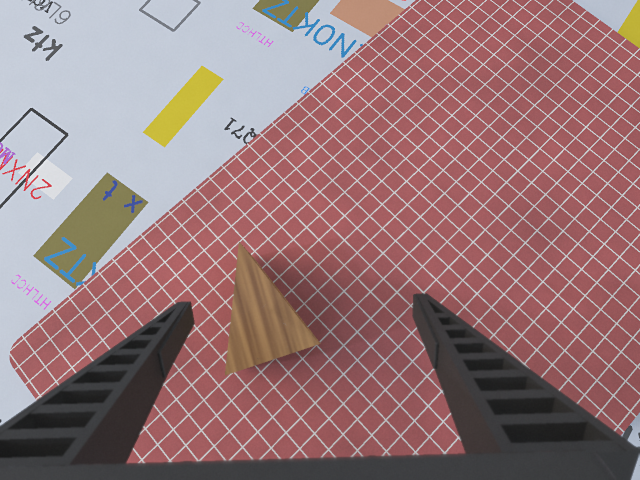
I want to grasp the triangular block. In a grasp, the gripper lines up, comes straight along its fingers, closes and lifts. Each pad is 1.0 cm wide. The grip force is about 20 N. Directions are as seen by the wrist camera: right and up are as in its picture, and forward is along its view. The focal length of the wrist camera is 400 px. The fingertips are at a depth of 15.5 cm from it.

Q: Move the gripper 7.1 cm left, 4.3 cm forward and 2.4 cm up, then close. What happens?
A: A finger hits the triangular block on the way in.

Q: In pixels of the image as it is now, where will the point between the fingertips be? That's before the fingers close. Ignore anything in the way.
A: [162, 245]

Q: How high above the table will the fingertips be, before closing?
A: 2.9 cm

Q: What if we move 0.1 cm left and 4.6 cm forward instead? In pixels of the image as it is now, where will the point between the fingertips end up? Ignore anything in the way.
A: [304, 292]

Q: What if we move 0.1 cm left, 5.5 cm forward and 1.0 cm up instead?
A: [304, 270]

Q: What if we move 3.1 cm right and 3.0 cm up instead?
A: [383, 231]

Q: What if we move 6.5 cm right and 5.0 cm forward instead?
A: [434, 292]

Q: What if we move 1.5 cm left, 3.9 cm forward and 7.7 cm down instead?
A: [274, 454]
